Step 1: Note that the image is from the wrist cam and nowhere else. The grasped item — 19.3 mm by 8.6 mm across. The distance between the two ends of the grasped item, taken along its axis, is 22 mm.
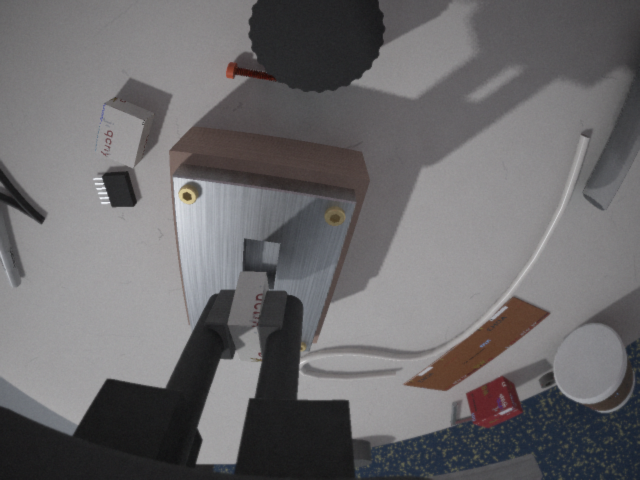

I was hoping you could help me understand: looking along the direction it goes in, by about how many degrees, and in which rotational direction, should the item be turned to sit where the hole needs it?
11° clockwise
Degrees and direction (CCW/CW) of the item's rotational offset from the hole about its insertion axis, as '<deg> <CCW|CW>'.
11 CCW
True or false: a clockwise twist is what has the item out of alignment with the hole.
False
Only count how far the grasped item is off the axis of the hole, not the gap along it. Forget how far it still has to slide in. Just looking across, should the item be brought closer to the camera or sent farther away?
closer
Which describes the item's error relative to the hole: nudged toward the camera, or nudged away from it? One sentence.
It's nudged away from the camera.
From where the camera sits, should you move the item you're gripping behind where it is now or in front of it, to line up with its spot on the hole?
In front
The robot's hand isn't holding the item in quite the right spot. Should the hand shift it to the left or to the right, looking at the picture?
It should shift it to the left.
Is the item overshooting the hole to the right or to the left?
right
